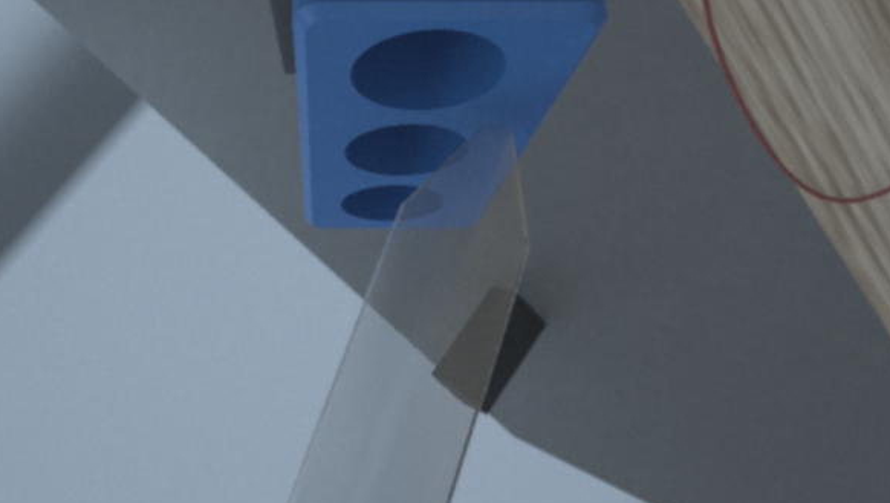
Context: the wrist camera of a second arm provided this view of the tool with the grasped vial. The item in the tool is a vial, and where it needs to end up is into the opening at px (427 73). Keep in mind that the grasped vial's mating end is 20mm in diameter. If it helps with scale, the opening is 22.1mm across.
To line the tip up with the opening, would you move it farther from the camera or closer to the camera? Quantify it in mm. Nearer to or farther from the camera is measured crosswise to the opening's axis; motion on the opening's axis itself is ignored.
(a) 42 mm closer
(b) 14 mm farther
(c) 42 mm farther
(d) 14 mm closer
d
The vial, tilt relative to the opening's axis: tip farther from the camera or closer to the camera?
farther
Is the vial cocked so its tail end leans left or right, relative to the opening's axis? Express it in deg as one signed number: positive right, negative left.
-20
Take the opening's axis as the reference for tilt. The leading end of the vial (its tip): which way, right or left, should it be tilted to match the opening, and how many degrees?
Left, 20°
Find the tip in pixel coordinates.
(497, 132)
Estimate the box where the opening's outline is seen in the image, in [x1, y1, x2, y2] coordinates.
[350, 29, 506, 109]
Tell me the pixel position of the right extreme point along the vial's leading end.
(512, 135)
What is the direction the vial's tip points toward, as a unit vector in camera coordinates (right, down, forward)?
[0.37, -0.87, 0.32]
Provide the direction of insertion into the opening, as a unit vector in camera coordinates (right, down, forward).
[0.00, -0.96, 0.30]
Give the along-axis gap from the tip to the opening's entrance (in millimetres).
3 mm
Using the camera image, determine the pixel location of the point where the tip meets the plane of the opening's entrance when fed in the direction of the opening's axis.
(495, 113)
